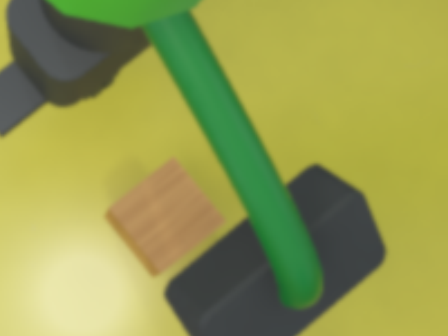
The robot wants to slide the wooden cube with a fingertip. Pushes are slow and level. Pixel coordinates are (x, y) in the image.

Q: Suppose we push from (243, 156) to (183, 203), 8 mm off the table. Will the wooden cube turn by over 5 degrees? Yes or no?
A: No
